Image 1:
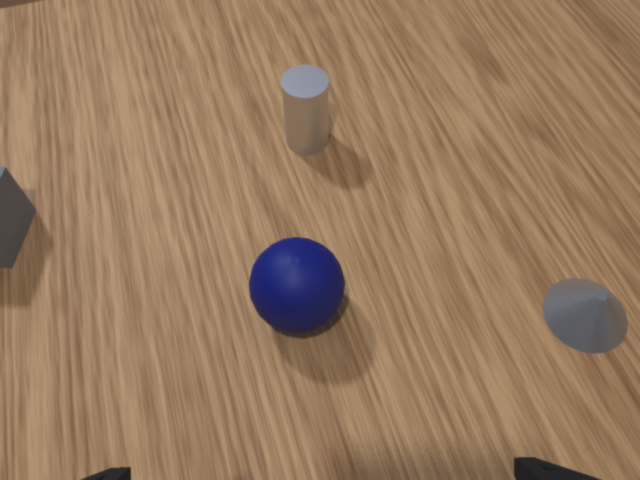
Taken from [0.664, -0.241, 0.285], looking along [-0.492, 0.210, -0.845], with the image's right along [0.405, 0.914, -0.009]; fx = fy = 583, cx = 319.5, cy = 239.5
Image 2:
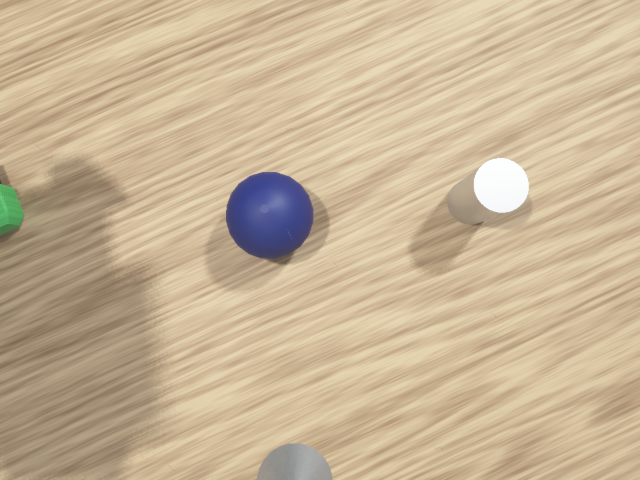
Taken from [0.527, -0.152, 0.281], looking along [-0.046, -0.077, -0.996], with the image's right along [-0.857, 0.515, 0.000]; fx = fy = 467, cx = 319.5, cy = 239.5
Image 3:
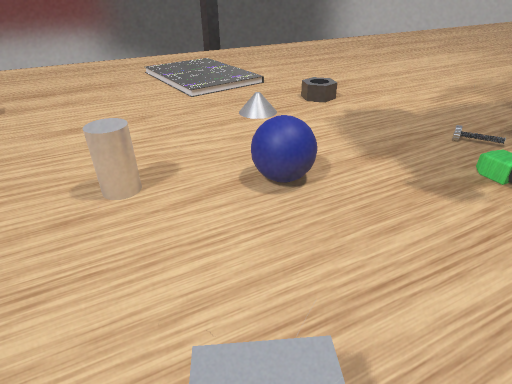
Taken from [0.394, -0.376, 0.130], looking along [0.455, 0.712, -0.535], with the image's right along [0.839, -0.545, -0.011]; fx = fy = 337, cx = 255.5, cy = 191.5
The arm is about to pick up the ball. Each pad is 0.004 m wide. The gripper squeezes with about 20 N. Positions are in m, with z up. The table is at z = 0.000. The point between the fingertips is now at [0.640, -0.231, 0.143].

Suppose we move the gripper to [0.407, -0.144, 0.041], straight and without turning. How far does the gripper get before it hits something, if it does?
All the way
